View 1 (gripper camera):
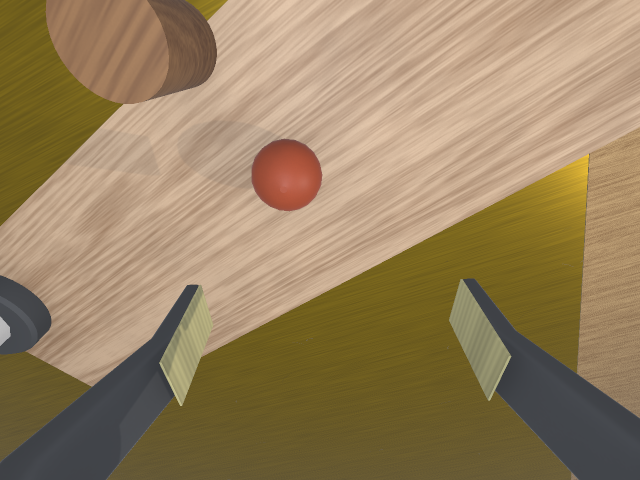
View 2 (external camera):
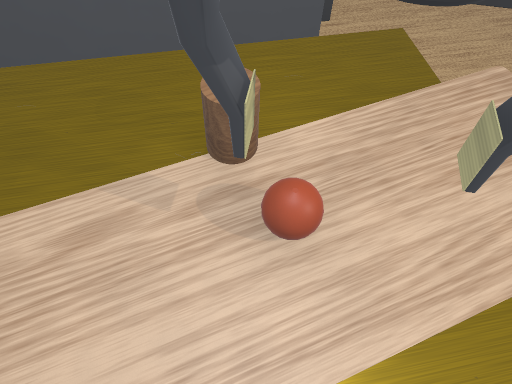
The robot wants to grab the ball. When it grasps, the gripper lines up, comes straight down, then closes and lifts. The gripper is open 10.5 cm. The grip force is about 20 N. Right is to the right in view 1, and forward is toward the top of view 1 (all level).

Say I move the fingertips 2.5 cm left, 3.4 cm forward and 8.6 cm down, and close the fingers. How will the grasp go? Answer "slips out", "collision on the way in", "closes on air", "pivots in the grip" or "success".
success

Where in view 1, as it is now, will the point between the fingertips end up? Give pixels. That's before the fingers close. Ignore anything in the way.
[285, 162]

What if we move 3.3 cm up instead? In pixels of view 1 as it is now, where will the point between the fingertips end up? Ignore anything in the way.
[333, 373]

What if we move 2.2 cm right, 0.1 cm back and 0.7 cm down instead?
[378, 293]
